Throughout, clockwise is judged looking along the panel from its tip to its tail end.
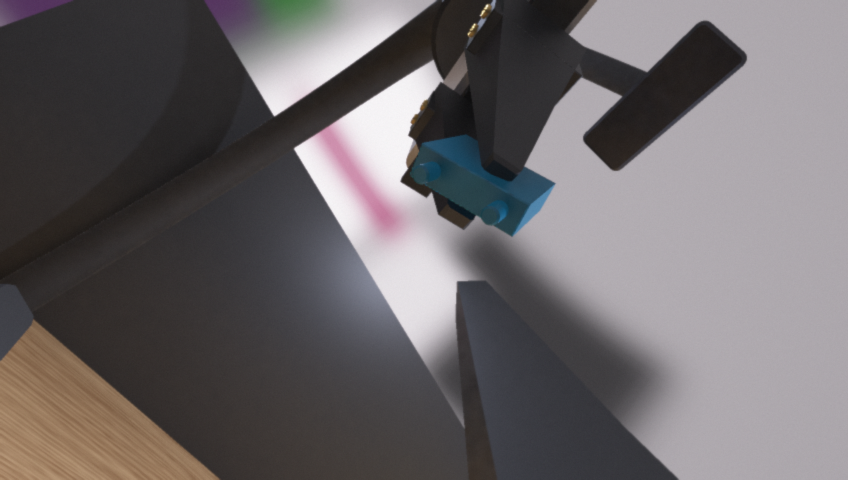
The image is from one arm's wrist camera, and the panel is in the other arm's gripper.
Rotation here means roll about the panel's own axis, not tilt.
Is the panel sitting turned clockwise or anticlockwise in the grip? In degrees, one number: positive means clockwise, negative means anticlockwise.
-17
